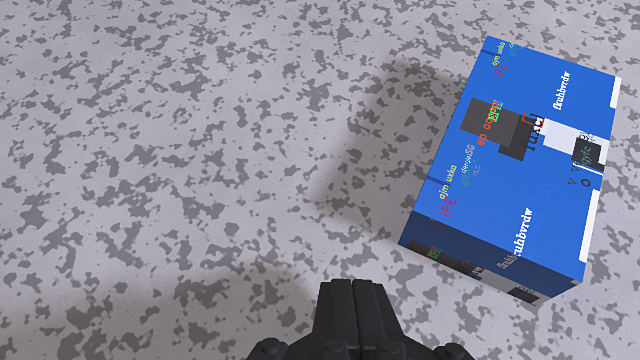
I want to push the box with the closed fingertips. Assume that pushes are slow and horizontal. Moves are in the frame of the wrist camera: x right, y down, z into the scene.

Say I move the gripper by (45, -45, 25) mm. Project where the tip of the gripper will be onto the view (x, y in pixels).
(459, 179)

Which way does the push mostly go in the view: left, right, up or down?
up

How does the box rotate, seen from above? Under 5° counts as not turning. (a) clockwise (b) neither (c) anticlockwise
a

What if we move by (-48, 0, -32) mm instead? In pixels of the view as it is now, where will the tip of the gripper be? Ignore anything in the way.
(174, 352)
